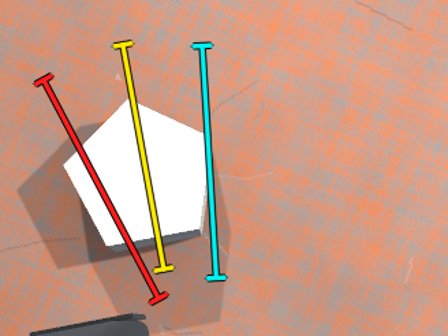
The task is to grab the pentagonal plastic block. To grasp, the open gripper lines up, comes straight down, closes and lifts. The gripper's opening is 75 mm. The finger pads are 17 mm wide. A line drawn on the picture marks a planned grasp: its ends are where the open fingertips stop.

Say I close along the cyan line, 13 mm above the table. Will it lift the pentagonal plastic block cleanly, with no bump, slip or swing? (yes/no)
yes
